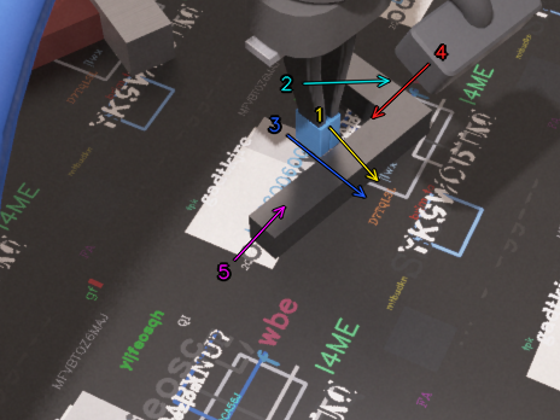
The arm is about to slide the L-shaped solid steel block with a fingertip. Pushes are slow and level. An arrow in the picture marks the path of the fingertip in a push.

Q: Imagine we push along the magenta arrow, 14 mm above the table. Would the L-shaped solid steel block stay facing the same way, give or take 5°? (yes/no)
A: yes
